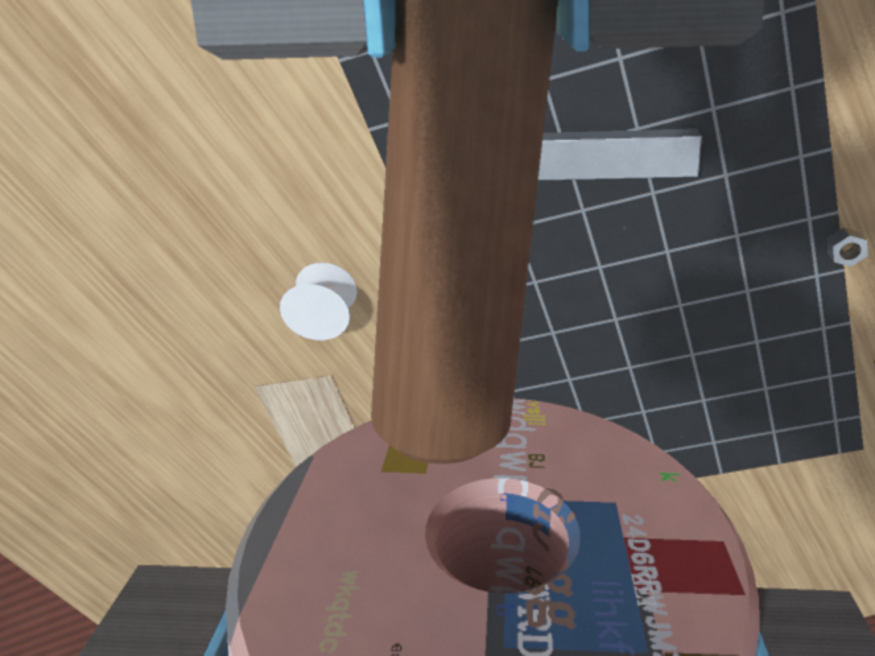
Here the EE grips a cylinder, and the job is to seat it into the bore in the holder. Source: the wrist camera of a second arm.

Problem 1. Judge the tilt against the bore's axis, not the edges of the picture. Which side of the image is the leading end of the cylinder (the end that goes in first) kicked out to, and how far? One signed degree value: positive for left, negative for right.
4°

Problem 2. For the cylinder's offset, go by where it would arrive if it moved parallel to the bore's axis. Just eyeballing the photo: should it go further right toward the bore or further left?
It should go further right.

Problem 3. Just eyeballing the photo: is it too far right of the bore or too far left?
It's too far left.

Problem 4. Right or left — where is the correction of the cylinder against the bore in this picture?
Right

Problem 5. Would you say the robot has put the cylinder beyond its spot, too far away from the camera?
No

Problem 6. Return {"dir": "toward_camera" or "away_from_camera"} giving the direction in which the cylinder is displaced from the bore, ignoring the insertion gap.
{"dir": "toward_camera"}

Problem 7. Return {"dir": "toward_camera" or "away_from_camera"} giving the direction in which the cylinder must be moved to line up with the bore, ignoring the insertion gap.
{"dir": "away_from_camera"}
